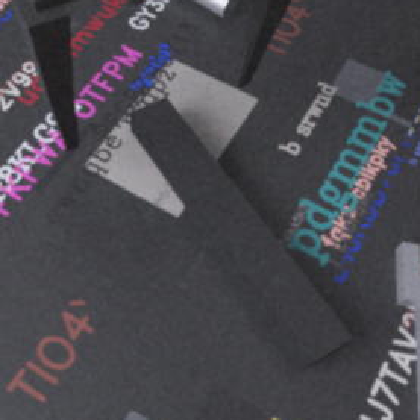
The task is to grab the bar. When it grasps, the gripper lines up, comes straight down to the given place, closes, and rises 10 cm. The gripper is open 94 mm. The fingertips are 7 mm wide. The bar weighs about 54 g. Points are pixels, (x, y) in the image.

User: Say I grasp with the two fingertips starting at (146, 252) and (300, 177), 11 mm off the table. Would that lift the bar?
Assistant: Yes.
